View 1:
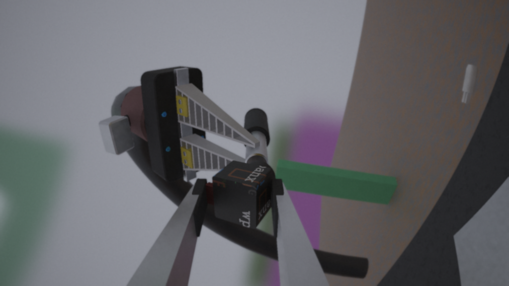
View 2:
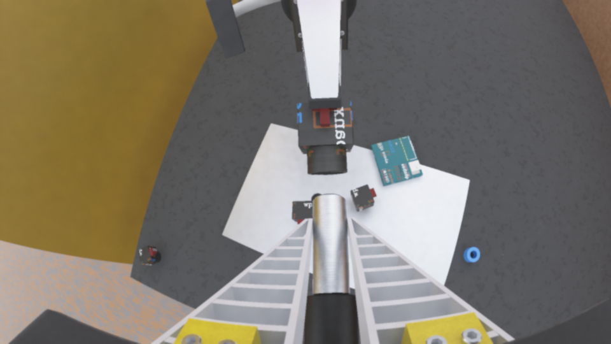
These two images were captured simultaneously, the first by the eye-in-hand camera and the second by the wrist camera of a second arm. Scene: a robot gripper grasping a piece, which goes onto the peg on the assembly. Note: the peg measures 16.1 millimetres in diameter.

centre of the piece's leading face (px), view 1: (260,175)
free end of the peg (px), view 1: (256,164)
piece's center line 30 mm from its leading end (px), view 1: (237,199)
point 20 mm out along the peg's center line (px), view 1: (256,179)
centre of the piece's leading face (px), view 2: (327,173)
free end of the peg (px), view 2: (329,199)
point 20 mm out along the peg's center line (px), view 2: (328,164)
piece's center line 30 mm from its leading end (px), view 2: (324,117)
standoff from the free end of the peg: 1.61 cm
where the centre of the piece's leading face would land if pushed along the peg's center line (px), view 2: (328,201)
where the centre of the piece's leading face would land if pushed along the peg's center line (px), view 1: (260,164)

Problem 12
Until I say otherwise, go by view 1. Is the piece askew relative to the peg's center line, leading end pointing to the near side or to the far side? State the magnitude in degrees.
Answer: far side, 1 degree

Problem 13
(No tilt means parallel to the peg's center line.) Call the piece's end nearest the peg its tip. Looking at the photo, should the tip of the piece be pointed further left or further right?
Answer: It should be pointed further left.

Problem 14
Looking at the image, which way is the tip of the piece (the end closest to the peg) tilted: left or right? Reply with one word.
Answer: right

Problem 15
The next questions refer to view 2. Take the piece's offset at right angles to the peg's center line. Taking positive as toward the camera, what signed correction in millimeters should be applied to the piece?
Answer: +2.2 mm

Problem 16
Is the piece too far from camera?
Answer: Yes
